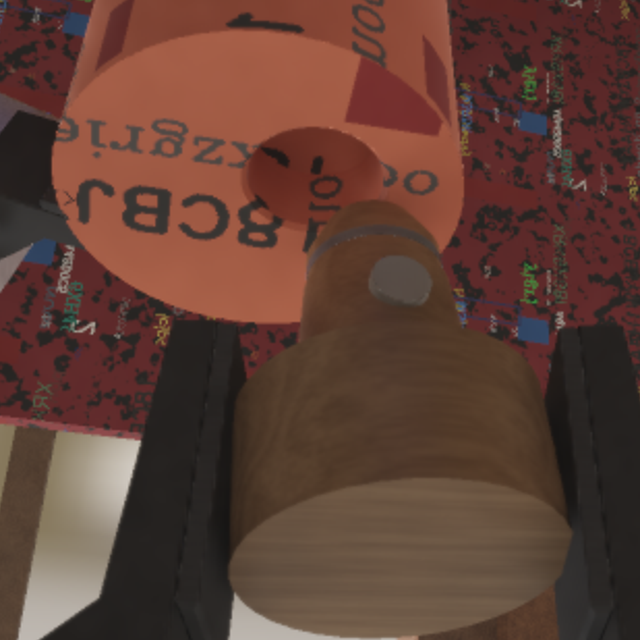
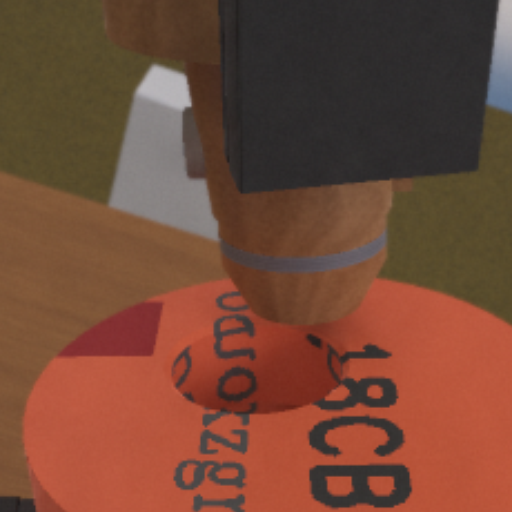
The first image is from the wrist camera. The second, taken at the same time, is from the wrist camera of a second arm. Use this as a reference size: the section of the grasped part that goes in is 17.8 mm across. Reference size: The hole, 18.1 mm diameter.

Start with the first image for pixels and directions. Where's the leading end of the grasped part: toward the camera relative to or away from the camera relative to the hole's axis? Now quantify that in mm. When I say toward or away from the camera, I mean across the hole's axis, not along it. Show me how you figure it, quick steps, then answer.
The first image: leading end at [370, 233], hole at [315, 182]
The second image: leading end at [305, 299], hole at [257, 362]
Let g be the gap along the axis, d the offset away from the first image's camera, and s the offset to the right in the first image
s ≈ 7.5 mm
In the first image it looks 6.5 mm out along the axis: 0.7 g + 0.71 d - 0.03 s = 6.5
In the second image it looks 5.6 mm across the axis (right is positive): 0.99 d - 0.14 s = 5.6
Solving: g = 2.8 mm, d = 6.7 mm
Answer: away, 6.7 mm

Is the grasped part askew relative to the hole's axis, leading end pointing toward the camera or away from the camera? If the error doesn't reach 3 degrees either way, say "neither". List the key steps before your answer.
If it were straight, the grasped part would be seen about 47° from end-on
It's seen about 47° from end-on
Its tail end leans 47 - 47 = 0°
Answer: neither

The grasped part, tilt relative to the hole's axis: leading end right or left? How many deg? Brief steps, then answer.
Leading end at [370, 233]
30 mm back along its center line: [388, 420]
If it were straight, that would be at [372, 423]
The difference has a component of 15.7 px right
At about 8.61 px/mm, that's 15.7 / 8.61 = 1.8 mm
Its tail end leans asin(1.8 / 30) = 3° that way, so its leading end points left
Answer: left, 3 degrees
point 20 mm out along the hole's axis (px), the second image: [250, 182]
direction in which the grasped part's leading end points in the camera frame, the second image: [0.03, 0.86, 0.52]
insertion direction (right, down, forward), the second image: [0.01, 0.83, 0.56]
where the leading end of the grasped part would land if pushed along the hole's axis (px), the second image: [305, 321]
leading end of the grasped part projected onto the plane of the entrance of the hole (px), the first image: [370, 218]

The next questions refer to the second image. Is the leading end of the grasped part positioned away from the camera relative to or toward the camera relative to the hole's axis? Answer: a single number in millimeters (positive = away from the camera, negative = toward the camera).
8.5

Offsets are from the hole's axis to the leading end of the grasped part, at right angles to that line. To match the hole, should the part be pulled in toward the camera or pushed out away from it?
Pulled in
